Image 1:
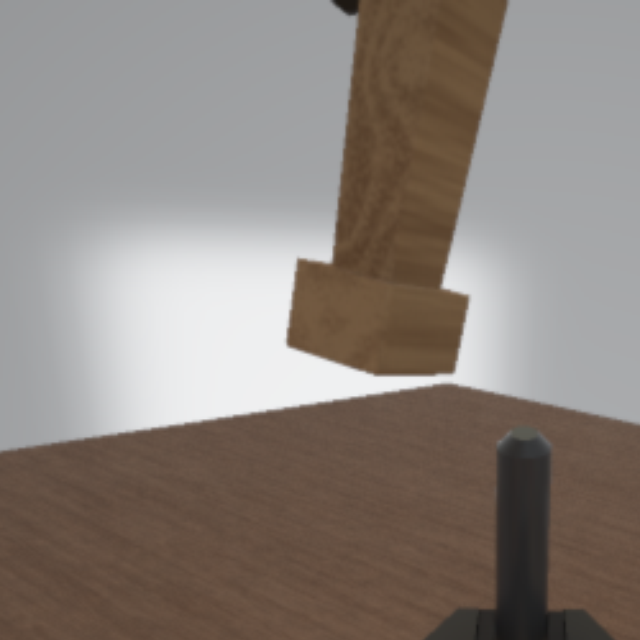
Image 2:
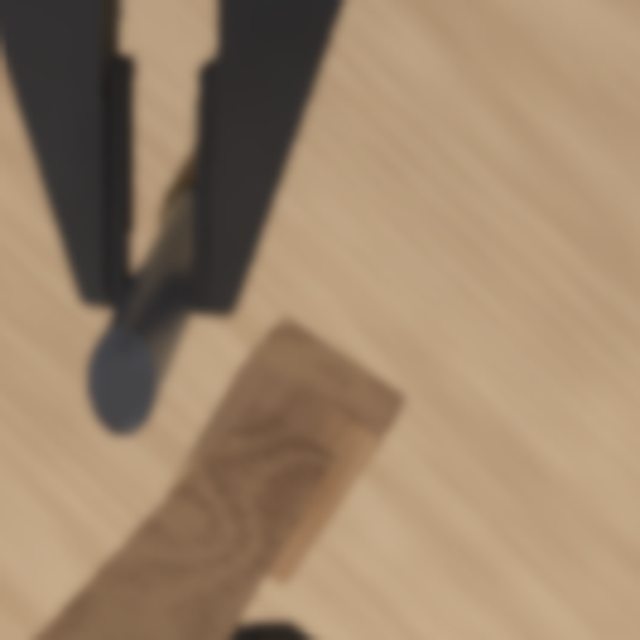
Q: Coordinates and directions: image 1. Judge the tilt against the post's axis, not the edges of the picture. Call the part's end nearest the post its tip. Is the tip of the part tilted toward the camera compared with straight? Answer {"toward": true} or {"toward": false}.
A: {"toward": true}
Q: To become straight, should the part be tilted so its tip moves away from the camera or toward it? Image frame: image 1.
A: It should be tilted so its tip moves away from the camera.
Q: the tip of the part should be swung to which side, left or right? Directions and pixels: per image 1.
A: right
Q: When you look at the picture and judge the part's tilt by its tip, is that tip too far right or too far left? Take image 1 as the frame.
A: The tip is too far left.
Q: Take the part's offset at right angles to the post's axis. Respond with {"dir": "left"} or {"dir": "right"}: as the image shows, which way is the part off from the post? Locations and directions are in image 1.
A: {"dir": "left"}
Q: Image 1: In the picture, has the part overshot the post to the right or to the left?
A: It has overshot to the left.
